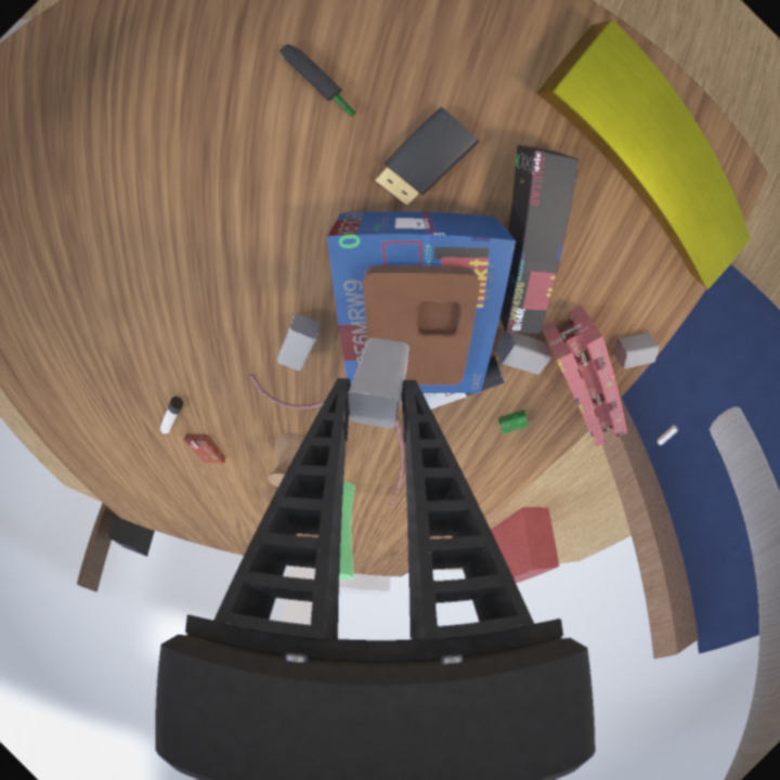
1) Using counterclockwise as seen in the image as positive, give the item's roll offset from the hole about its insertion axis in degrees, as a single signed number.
-3

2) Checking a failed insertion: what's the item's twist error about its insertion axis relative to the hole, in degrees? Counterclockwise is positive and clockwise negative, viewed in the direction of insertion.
-3°

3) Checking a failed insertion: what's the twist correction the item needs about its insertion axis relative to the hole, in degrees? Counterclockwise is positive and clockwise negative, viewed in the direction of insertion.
3°

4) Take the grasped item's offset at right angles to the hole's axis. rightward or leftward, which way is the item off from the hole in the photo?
leftward

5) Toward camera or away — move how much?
3.5 mm toward the camera.

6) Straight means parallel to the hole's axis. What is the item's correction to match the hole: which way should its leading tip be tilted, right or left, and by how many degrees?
Left, 8 degrees

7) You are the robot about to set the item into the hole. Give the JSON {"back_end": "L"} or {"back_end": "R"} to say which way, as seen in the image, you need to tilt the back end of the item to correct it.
{"back_end": "R"}
